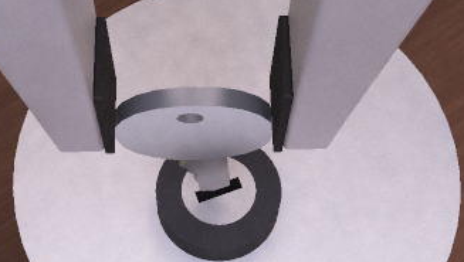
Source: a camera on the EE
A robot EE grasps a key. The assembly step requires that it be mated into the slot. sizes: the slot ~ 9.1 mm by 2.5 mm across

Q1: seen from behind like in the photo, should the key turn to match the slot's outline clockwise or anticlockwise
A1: anticlockwise
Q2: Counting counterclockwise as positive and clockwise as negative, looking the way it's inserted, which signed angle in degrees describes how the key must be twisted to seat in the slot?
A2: 20°
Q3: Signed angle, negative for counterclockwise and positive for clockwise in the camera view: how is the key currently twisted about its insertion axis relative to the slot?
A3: 20°
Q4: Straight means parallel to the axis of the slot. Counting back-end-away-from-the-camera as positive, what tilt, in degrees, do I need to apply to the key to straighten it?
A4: 6 degrees
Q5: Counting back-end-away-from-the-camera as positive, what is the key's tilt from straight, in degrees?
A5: -6 degrees
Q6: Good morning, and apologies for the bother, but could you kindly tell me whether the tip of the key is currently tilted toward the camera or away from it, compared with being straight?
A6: Away
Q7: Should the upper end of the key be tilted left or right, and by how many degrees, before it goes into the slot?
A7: Right, 4 degrees
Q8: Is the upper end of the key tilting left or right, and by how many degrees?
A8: Left, 4 degrees
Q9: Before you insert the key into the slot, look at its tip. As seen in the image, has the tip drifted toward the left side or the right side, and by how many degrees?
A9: The right side, 4 degrees
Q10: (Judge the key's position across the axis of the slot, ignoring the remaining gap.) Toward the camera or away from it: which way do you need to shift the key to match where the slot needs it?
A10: Away
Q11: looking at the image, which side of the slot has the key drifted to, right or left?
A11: left
